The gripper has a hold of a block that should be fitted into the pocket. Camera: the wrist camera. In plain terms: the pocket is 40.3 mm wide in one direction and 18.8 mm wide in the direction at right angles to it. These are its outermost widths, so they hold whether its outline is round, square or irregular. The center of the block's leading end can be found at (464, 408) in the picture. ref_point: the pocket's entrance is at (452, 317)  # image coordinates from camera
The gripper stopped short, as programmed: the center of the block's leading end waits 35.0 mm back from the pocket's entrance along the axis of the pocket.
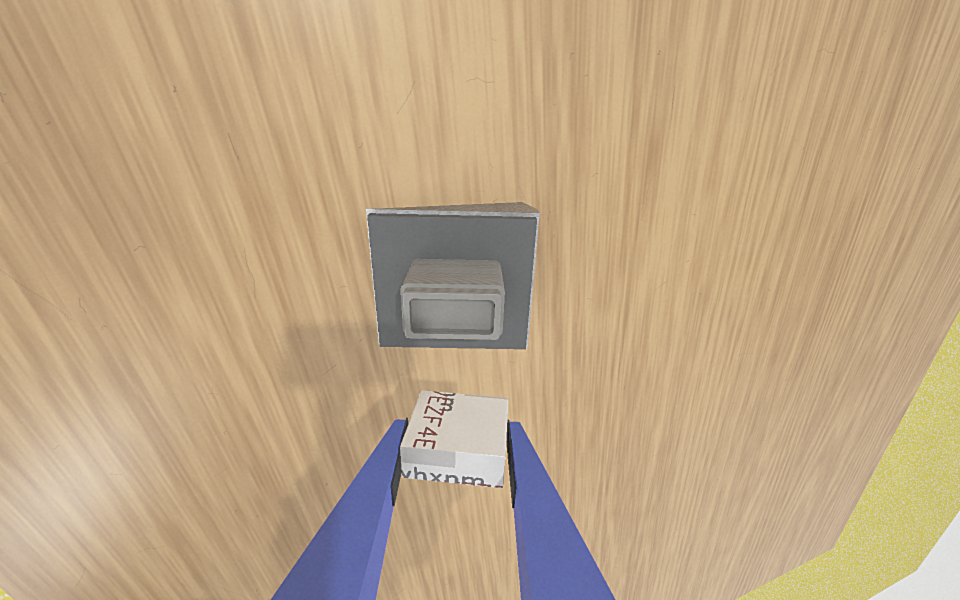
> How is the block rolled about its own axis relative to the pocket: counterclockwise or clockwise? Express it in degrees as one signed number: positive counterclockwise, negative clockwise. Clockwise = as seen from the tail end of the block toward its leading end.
0
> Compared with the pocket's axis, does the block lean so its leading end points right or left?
Right
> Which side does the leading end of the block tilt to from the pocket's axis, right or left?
Right
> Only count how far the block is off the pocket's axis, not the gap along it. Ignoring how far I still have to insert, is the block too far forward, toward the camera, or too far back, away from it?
It's too far back.
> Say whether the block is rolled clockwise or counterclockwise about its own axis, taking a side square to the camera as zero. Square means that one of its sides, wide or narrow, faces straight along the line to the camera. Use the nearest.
Counterclockwise
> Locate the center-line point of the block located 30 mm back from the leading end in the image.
(452, 464)
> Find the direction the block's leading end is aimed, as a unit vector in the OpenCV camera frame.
[0.10, -0.42, 0.90]
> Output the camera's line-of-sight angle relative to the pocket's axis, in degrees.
28 degrees
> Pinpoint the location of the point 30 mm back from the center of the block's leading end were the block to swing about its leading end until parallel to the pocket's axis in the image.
(461, 464)
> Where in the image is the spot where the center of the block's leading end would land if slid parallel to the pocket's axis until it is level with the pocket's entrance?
(466, 362)
